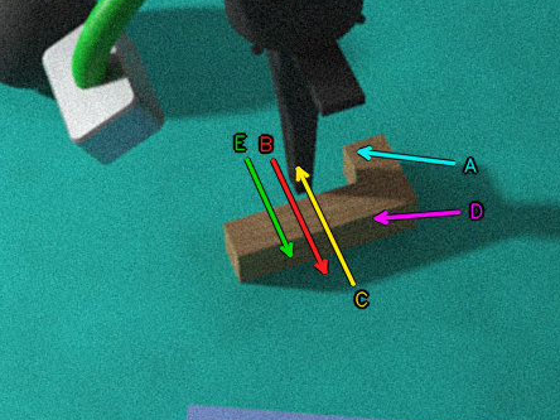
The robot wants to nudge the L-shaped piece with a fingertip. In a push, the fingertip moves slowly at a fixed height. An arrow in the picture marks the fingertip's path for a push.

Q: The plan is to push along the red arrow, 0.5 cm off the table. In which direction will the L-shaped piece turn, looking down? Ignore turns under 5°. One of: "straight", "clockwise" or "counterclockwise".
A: counterclockwise

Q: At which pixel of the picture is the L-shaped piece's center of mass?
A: [331, 214]

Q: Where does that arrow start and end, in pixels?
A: From [273, 160] to [325, 271]
